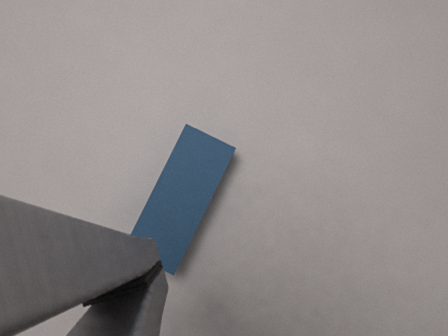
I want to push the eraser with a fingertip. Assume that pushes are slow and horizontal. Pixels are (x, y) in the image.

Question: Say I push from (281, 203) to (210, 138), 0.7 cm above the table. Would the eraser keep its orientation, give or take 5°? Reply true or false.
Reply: false
